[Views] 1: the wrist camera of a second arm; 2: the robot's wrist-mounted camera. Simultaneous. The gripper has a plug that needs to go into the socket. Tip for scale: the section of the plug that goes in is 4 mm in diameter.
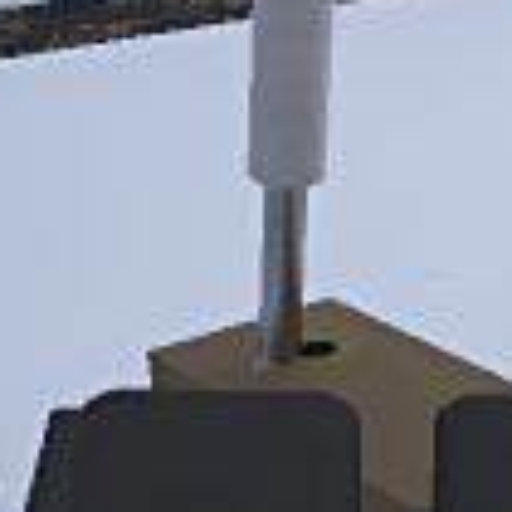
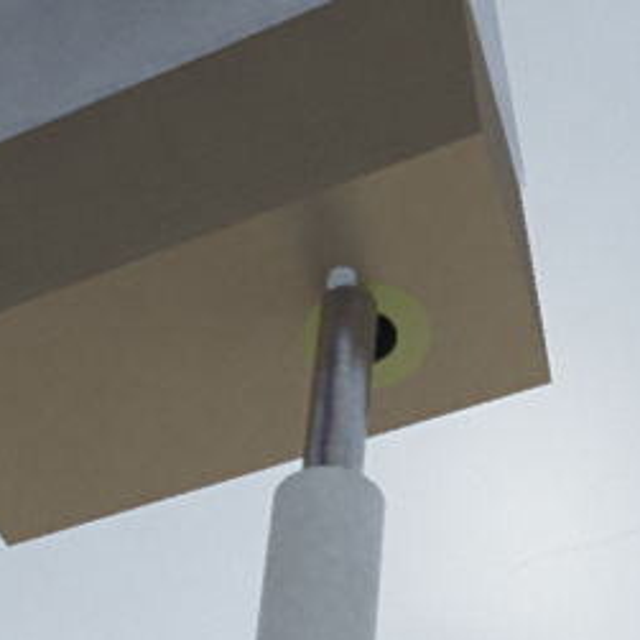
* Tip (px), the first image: (279, 356)
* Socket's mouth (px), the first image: (313, 350)
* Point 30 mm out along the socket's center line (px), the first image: (280, 39)
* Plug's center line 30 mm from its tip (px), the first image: (291, 46)
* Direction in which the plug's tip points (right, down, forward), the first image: [-0.04, 0.93, 0.36]
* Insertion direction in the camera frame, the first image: [0.10, 0.95, 0.30]
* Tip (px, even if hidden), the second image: (349, 300)
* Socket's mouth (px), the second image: (365, 337)
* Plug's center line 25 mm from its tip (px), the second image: (320, 594)
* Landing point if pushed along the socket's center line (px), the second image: (349, 297)
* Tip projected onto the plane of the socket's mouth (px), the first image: (279, 360)
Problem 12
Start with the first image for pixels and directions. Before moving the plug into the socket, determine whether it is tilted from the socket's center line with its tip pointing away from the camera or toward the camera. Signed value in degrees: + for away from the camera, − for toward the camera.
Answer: 4
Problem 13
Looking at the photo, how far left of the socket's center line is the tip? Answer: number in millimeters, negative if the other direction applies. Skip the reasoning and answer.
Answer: 3.2
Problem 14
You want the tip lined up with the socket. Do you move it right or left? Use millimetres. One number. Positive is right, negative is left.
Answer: 3.2
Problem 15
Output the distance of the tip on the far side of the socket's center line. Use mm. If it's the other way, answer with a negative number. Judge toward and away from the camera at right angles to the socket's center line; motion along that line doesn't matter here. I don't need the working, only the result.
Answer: -1.7
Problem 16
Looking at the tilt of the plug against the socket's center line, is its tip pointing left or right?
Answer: Left
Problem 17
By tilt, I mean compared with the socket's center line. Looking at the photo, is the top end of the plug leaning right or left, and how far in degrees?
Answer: Right, 8°
